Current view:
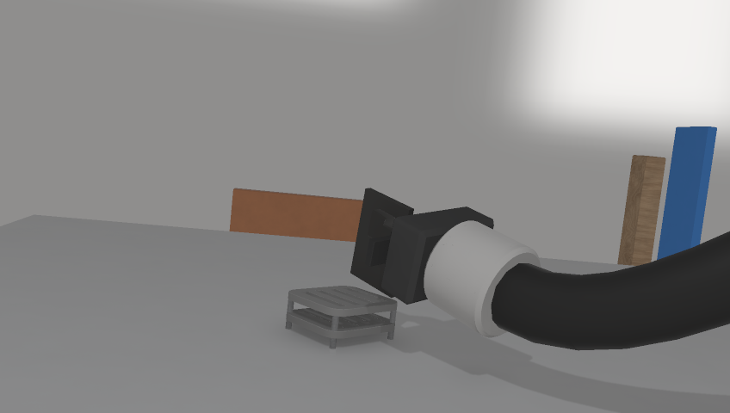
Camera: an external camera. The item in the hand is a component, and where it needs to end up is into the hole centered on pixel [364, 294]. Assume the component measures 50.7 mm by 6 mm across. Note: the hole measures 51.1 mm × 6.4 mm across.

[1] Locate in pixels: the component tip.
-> [372, 284]

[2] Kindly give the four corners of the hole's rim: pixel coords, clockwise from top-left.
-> [342, 288], [348, 287], [388, 301], [382, 301]

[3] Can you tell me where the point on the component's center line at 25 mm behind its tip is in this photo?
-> [377, 258]

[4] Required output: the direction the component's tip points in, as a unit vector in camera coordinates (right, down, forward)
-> [-0.17, 0.93, 0.33]

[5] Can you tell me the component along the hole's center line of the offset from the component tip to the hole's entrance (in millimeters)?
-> 8.8

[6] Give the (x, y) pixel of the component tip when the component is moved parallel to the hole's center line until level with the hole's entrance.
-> [371, 294]

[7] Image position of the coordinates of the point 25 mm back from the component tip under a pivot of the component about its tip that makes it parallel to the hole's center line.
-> [375, 255]

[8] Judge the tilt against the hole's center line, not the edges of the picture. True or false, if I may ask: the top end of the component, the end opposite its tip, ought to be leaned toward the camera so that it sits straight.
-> False

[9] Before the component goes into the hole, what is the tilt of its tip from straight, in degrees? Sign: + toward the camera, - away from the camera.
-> -14°

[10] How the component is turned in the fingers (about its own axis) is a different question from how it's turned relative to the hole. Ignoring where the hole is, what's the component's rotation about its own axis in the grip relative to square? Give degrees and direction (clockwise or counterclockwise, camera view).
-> 4° counterclockwise

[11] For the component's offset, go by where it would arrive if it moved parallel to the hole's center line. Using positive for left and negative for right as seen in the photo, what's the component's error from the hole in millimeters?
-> -5.7 mm

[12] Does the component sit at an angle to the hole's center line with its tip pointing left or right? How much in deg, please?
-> 4° left

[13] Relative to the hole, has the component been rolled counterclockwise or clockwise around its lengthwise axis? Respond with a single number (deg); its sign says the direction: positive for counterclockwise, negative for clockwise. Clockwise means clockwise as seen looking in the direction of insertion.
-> 4

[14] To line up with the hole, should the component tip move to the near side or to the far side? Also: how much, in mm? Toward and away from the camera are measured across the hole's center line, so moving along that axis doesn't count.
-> Can't tell exactly from this view: probably between 10.0 mm to the near side and 7.0 mm to the far side. A closer look or another angle would help.
